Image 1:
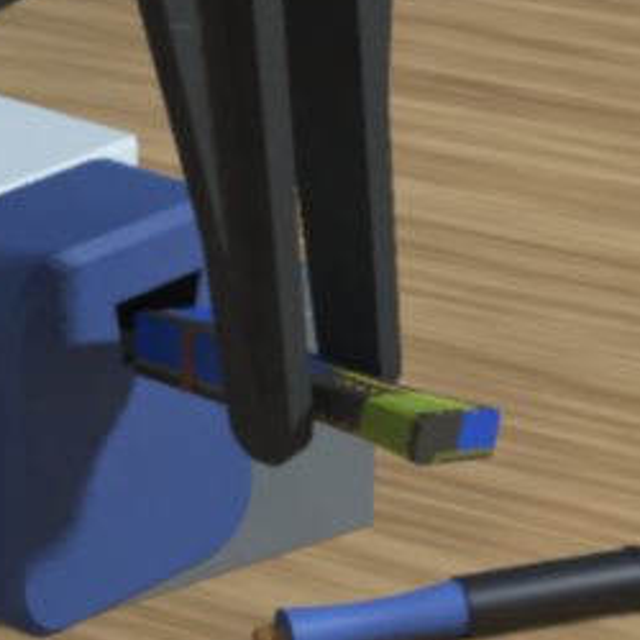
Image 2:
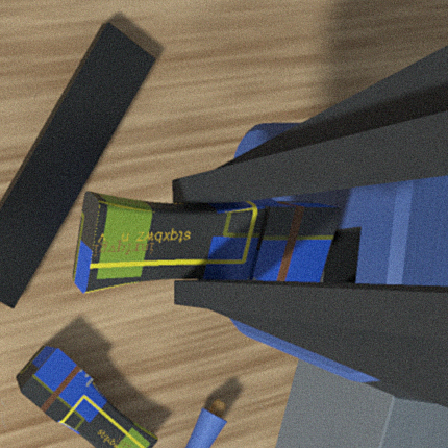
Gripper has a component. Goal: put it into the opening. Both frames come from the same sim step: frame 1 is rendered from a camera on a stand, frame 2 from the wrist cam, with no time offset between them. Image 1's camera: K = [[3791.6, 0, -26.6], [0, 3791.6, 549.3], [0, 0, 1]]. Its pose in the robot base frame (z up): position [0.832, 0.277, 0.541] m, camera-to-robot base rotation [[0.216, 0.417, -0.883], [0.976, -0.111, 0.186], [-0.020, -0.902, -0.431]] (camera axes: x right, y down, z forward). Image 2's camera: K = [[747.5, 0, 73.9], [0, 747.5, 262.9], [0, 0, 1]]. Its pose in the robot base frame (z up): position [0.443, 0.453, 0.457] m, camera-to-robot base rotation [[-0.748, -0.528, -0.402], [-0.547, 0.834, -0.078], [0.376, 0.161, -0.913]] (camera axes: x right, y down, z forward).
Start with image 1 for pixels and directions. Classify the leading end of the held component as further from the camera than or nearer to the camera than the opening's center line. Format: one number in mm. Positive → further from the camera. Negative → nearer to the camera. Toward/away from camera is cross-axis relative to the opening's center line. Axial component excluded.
-5.8
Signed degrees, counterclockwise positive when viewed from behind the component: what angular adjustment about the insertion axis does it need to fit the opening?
+15
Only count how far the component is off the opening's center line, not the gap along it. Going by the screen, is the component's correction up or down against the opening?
The correction is up on the screen.
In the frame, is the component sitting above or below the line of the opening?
Below
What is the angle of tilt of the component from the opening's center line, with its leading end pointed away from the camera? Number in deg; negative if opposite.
0
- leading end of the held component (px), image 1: x=168, y=339
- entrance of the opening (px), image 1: x=158, y=319
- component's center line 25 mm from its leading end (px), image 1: x=303, y=384
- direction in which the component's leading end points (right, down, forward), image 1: [-0.72, -0.29, 0.63]
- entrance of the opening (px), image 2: x=338, y=268
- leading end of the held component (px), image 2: x=316, y=240
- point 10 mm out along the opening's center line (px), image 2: x=300, y=269
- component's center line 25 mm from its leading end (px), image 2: x=213, y=241
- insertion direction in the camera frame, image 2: [0.93, -0.02, 0.38]
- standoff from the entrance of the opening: 7.3 mm
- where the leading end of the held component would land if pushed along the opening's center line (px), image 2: x=344, y=239
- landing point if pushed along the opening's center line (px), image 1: x=130, y=326
